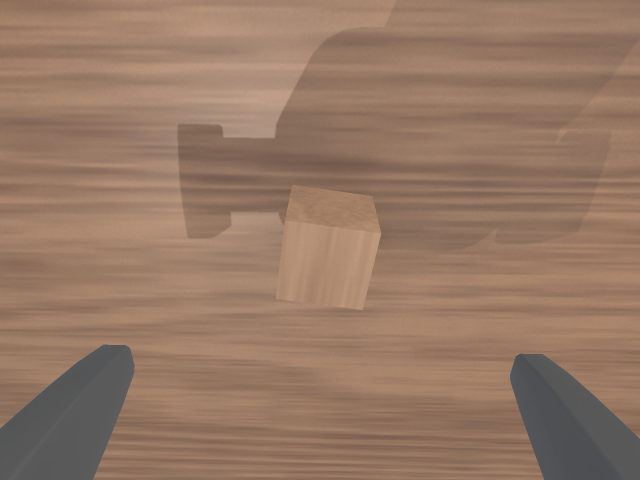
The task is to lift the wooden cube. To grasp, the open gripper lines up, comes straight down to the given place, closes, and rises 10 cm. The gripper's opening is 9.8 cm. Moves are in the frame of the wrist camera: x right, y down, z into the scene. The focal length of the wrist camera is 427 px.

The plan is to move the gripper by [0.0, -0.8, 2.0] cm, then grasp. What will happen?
The fingers miss it, and close on air.

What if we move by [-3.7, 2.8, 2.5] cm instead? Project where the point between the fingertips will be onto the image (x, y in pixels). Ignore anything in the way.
[203, 427]

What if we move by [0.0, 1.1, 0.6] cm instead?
[321, 396]

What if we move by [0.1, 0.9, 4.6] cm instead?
[324, 350]
